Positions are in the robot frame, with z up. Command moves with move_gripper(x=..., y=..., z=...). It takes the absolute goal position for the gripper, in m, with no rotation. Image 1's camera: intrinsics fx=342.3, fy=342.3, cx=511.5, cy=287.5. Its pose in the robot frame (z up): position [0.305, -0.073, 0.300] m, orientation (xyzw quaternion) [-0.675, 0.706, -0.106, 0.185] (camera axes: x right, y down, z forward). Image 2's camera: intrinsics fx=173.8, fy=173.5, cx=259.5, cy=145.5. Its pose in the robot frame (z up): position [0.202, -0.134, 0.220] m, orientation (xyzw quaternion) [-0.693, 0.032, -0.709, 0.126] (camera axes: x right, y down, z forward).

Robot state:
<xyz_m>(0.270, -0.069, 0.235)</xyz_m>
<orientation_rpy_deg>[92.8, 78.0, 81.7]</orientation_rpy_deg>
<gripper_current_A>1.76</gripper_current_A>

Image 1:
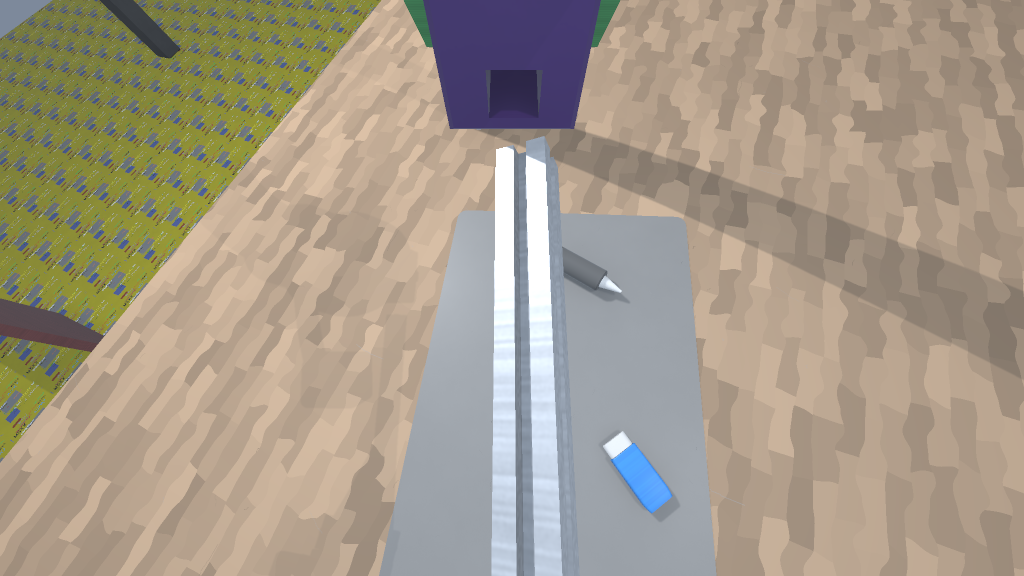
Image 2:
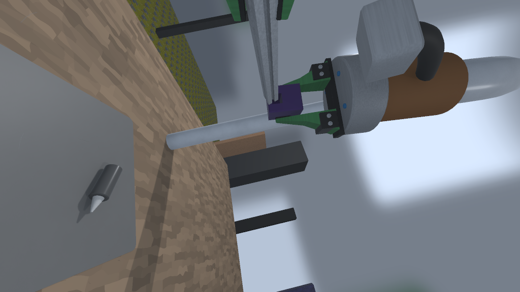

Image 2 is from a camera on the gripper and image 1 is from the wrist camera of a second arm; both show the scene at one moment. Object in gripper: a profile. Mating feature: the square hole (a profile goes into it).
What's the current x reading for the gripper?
0.270 m
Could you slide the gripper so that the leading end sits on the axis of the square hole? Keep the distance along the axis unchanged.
move_gripper(x=0.270, y=-0.067, z=0.242)
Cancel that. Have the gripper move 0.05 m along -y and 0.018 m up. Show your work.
Now at (0.270, -0.069, 0.235)
Move by (0.000, -0.050, 0.018)
x: 0.270 + 0.000 = 0.270
y: -0.069 - 0.050 = -0.119
z: 0.235 + 0.018 = 0.253
Answer: move_gripper(x=0.270, y=-0.119, z=0.253)
